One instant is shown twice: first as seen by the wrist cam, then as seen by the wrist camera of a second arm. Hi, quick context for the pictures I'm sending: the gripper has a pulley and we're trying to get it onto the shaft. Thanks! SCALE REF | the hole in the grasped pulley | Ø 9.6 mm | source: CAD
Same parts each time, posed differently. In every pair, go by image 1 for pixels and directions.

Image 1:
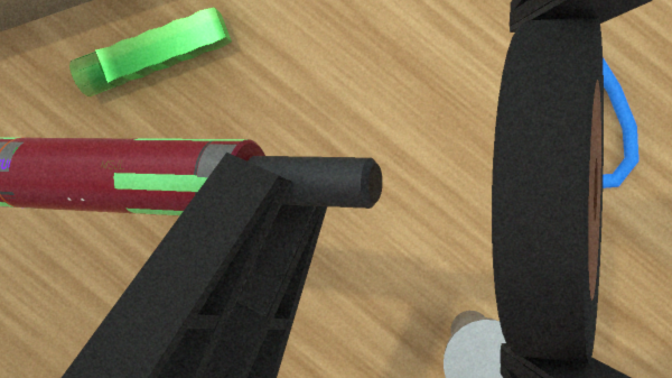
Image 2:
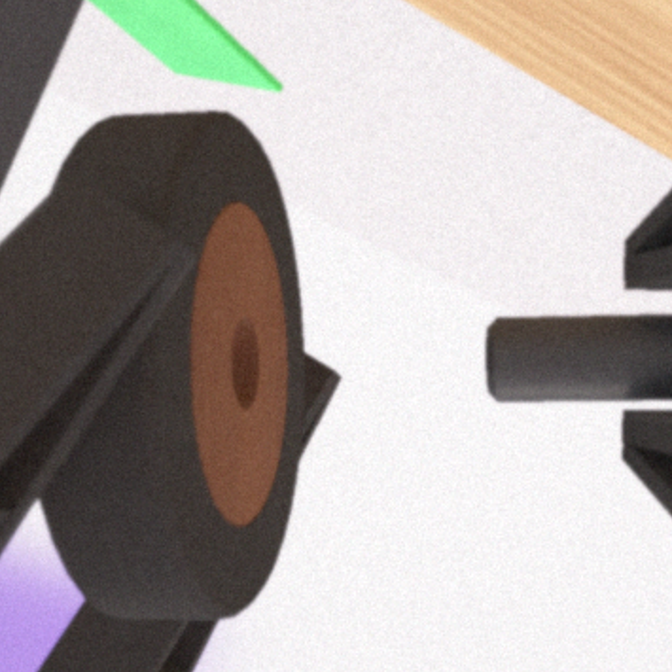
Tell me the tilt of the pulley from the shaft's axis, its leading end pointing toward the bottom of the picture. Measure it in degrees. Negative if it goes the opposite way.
0

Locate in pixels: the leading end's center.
(522, 187)

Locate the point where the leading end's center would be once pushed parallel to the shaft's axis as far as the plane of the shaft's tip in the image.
(375, 183)

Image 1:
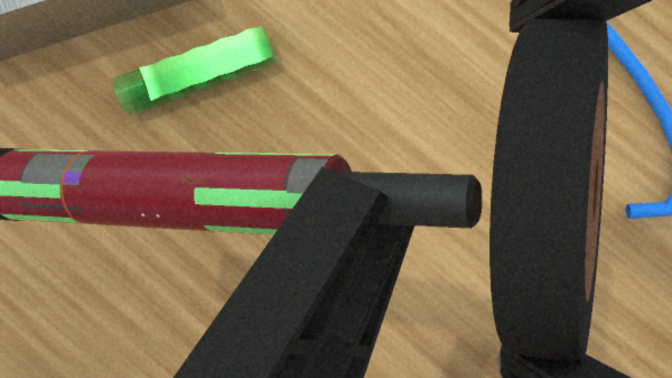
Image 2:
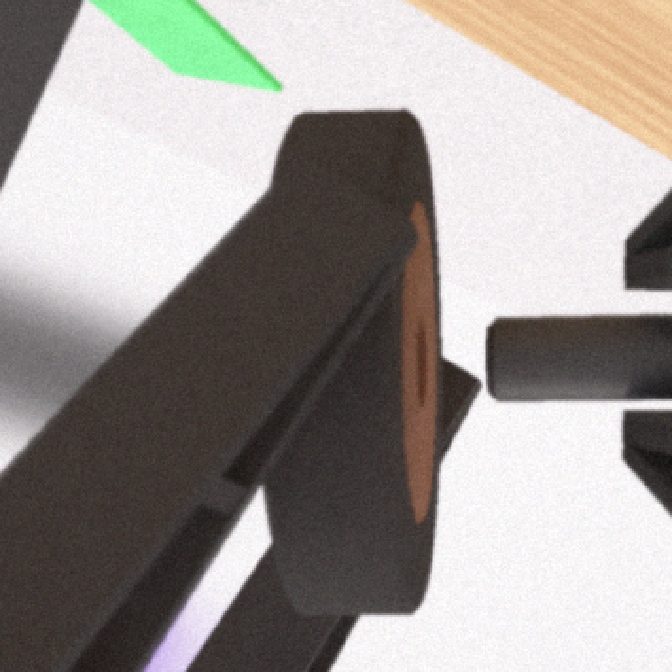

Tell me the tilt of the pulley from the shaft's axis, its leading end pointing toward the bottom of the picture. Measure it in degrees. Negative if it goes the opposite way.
-2

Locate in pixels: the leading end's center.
(522, 186)

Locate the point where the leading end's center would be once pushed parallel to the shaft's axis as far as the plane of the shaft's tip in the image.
(479, 184)

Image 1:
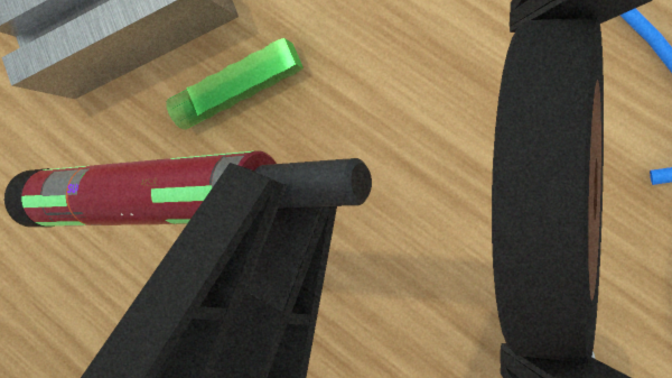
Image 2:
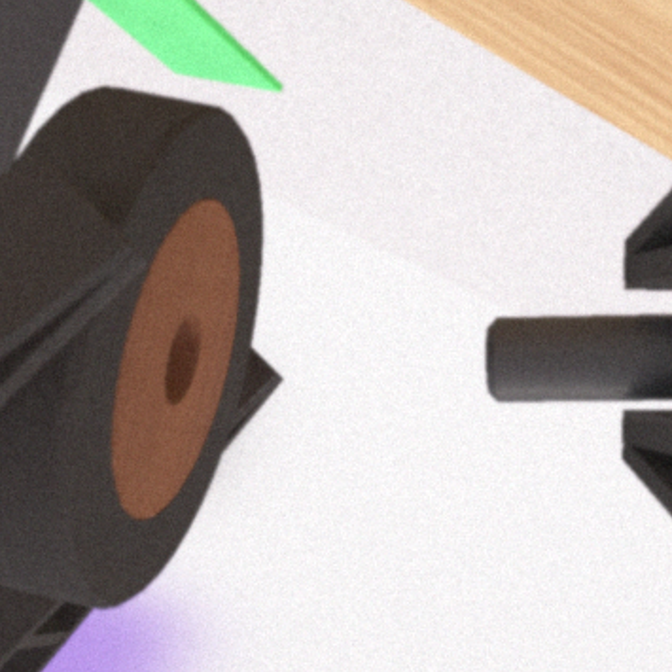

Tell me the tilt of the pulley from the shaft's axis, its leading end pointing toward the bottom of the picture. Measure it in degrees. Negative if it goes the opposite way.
-4

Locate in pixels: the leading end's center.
(522, 187)

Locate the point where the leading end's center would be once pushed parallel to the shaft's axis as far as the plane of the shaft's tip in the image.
(362, 194)

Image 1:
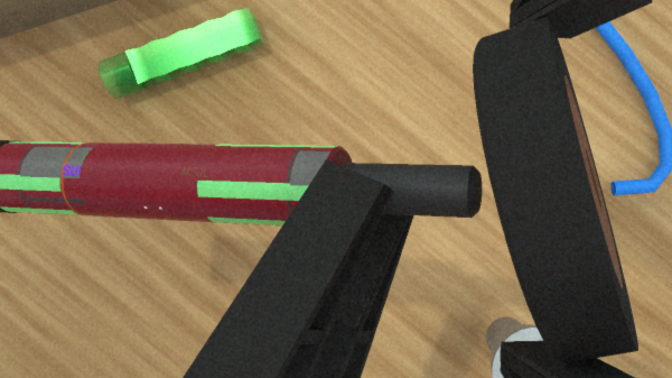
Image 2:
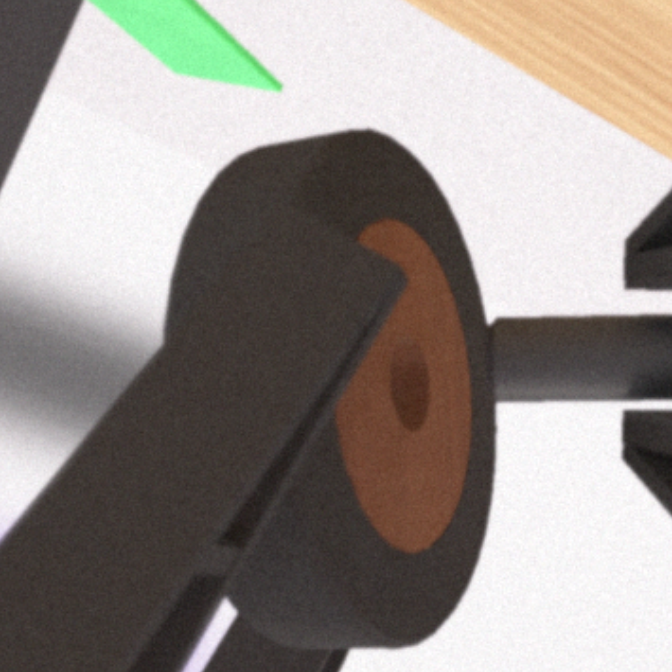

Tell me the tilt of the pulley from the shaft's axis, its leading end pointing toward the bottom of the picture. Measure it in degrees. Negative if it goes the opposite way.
16

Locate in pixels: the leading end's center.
(523, 197)

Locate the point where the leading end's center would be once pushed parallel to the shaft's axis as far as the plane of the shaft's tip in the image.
(475, 195)

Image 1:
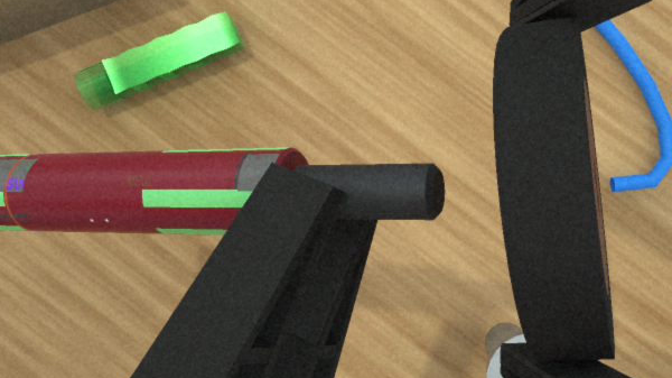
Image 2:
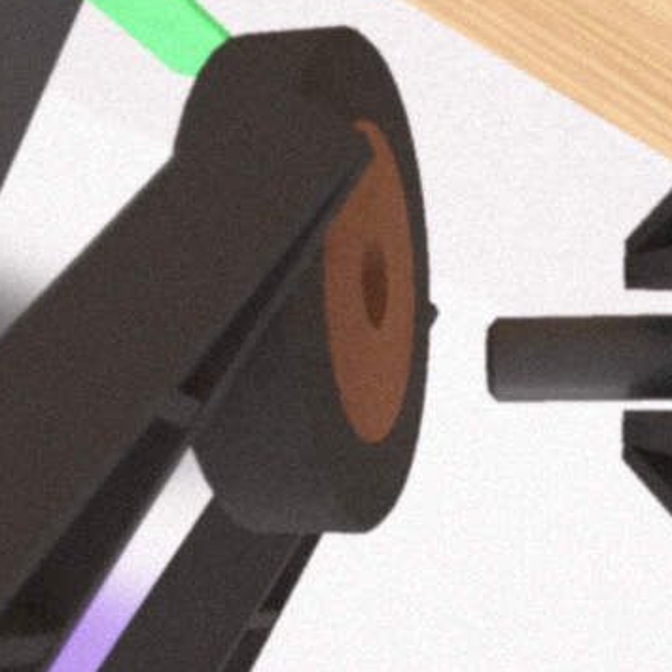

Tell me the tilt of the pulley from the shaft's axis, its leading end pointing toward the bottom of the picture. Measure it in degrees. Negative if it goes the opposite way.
5

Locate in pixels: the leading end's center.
(523, 192)

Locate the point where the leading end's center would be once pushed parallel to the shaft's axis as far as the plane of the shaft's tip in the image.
(452, 192)

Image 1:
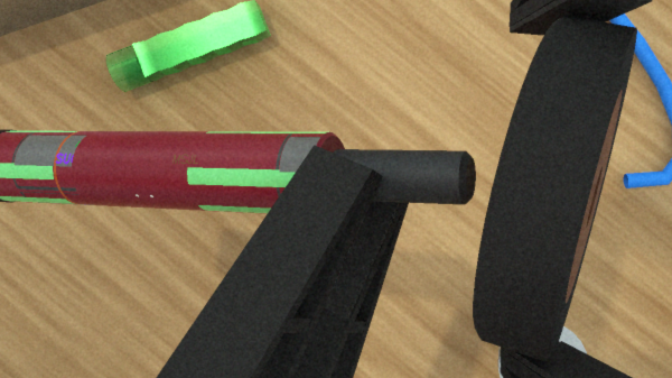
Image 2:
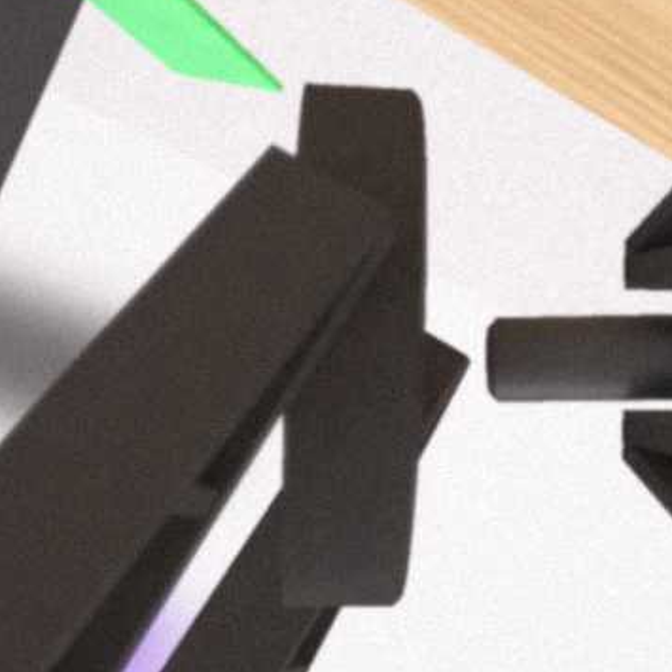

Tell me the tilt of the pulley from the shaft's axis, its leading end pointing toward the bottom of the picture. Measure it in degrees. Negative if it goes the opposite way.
-13

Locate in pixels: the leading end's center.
(523, 179)

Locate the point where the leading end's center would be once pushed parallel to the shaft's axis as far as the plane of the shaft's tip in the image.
(473, 178)
